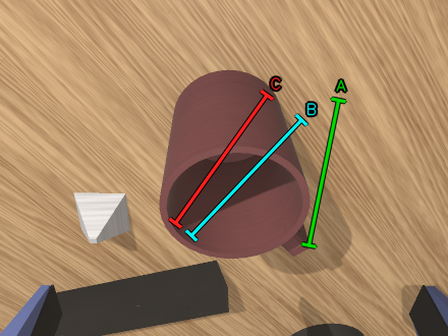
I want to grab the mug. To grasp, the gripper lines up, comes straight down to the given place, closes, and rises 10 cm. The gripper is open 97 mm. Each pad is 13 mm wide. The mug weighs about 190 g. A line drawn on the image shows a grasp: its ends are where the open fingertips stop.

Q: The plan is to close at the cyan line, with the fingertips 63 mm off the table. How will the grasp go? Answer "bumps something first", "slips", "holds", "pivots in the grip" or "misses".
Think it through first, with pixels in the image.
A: Open fingertips: [191, 235] and [301, 120]
Way in: clear.
The fingers overlap it by 21 mm from their tips.
Width at the pads: 72 mm
Once gripped, the pads press on it head-on.
Weight: about 190 g
Center of mass: [236, 157], 0 mm horizontally from the middle of where it's gripped
The pads can hold that.
Answer: holds
